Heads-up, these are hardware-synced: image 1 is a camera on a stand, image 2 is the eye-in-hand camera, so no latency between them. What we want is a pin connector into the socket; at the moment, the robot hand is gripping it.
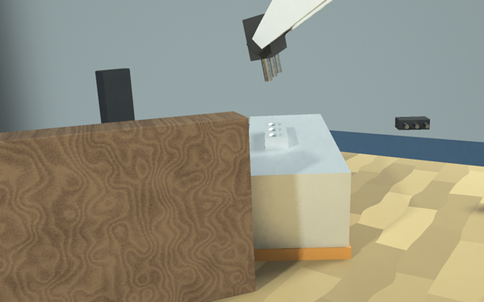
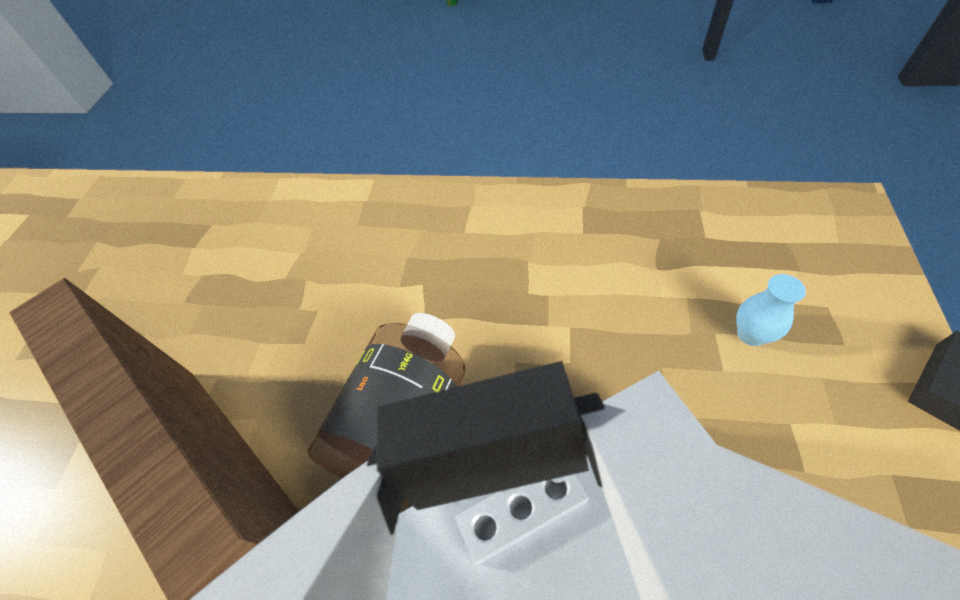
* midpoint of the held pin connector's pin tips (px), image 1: [274, 76]
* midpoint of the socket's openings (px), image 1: [275, 129]
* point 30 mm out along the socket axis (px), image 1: [274, 82]
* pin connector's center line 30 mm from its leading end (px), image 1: [264, 26]
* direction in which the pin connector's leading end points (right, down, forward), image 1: [0.21, 0.93, 0.30]
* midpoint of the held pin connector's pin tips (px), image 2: [508, 483]
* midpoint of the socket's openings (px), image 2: [520, 507]
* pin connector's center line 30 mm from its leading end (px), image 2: [480, 428]
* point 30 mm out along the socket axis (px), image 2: [508, 487]
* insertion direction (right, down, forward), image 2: [0.17, 0.52, 0.84]
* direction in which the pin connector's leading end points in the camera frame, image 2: [0.22, 0.63, 0.74]
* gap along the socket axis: 33 mm
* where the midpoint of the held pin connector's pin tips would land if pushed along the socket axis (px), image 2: [521, 506]
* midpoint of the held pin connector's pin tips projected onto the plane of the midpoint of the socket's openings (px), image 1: [275, 129]
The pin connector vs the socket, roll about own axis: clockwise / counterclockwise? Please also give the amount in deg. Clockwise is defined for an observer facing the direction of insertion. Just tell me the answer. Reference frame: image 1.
clockwise, 16 deg
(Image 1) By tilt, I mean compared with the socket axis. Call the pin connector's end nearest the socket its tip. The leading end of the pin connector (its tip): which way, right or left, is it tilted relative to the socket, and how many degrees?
Right, 9°
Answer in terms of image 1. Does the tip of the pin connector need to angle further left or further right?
Further left
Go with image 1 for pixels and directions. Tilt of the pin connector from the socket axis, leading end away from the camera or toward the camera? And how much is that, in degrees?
0 deg
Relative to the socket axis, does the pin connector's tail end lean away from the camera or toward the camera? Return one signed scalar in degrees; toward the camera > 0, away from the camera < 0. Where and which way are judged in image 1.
0
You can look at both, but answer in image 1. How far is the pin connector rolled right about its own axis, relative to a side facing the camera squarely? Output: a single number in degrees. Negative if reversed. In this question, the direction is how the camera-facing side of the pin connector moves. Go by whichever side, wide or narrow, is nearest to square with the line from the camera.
-16
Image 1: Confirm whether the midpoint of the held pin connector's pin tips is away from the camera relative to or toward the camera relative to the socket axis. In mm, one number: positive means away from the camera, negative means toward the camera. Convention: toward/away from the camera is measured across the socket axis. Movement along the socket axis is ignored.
0
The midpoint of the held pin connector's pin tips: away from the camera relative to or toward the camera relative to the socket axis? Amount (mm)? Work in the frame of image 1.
0 mm
